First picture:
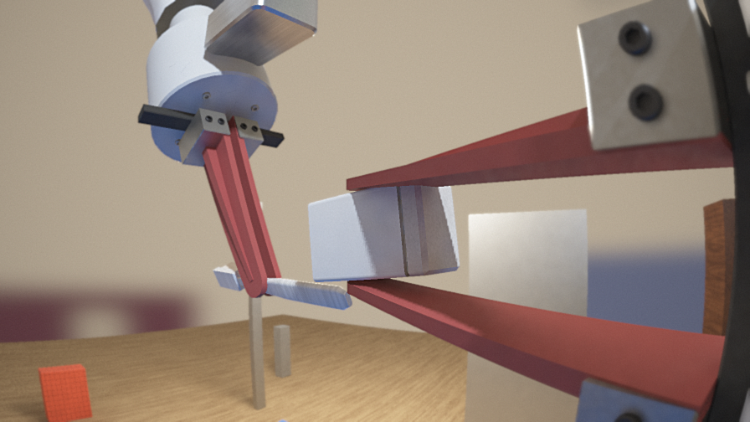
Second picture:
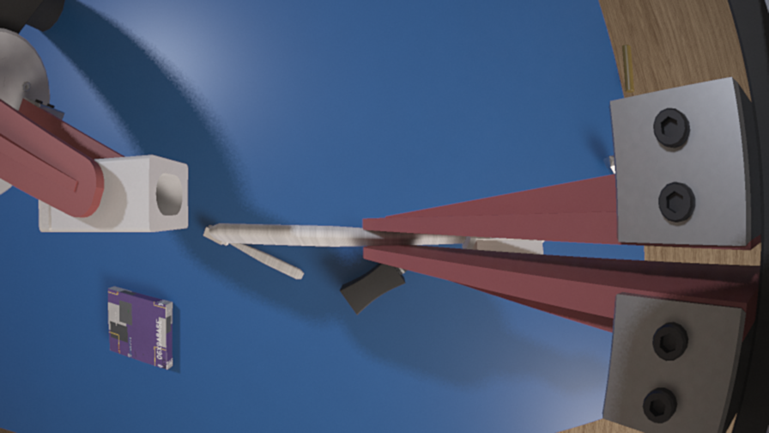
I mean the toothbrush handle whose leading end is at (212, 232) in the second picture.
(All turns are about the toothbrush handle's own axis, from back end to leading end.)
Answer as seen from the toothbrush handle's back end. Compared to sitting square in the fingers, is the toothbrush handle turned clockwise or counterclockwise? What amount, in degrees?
25° clockwise

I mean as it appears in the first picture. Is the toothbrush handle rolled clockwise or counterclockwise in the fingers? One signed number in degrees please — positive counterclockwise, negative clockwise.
25

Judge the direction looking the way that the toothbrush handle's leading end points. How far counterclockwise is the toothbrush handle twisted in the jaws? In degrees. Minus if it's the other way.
-25
